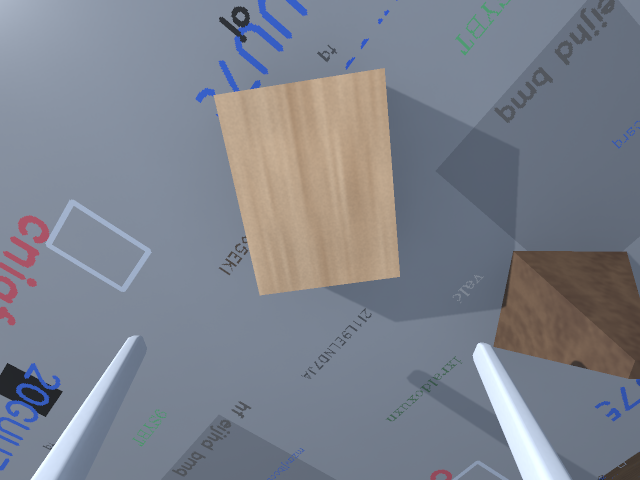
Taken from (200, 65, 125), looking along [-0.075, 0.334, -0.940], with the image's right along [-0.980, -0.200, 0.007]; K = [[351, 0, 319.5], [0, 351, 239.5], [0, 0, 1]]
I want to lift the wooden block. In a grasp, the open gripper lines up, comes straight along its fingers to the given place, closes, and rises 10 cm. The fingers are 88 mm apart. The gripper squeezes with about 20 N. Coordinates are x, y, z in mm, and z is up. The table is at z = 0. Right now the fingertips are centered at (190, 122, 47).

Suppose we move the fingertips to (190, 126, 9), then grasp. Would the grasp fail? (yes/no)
yes

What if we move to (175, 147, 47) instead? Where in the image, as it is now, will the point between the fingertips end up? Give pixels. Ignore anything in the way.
(346, 422)

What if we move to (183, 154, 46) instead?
(316, 434)

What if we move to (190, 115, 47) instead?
(316, 322)
